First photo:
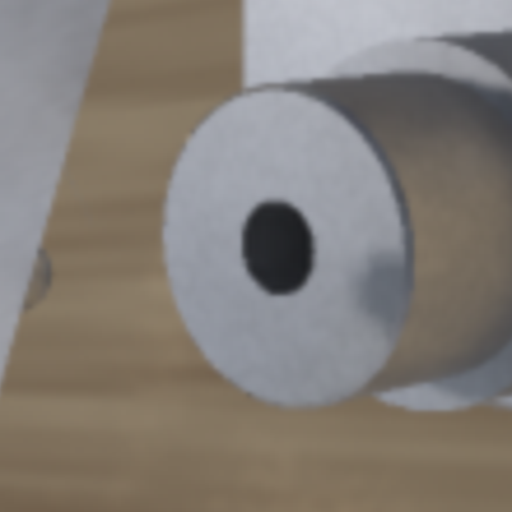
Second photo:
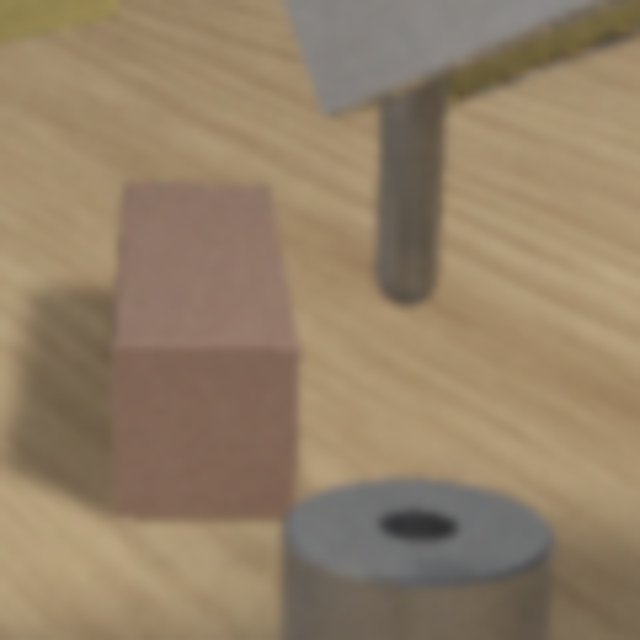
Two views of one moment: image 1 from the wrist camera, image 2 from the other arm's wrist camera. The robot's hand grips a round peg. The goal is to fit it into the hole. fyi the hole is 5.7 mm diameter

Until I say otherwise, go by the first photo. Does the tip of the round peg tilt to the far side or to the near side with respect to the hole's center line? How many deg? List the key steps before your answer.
If it were straight, the round peg would be seen about 48° from end-on
It's seen about 49° from end-on
Its tail end leans 49 - 48 = 1° to the far side, so its tip points to the near side
Answer: near side, 1 deg
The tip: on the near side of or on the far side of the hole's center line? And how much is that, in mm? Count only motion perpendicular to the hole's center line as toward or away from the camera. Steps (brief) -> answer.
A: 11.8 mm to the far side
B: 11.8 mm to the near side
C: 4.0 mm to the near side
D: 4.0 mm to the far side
The first photo: tip at (41, 269), hole at (277, 247)
The second photo: tip at (405, 304), hole at (418, 525)
Let g be the gap along the axis, d the offset away from the first photo's camera, and s the offset downward in the first photo
s ≈ -0.9 mm
In the first photo it looks 13.0 mm out along the axis: 0.67 g + 0.74 d = 13.0
In the second photo it looks 15.2 mm out along the axis: 0.92 g + 0.31 d - 0.23 s = 15.2
Solving: g = 14.9 mm, d = 4.0 mm
Answer: D
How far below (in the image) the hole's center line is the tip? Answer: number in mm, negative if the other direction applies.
-0.9
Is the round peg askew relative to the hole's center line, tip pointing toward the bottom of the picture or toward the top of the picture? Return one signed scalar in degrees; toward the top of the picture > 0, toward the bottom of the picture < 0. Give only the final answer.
0
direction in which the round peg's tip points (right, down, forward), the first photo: [0.78, -0.13, 0.62]
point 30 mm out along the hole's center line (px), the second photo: (440, 97)
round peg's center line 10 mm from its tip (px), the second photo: (411, 160)
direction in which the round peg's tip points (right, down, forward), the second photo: [-0.04, 0.91, 0.42]
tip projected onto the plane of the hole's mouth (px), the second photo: (396, 504)
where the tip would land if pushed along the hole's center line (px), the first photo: (225, 240)
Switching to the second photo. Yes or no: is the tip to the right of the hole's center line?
no
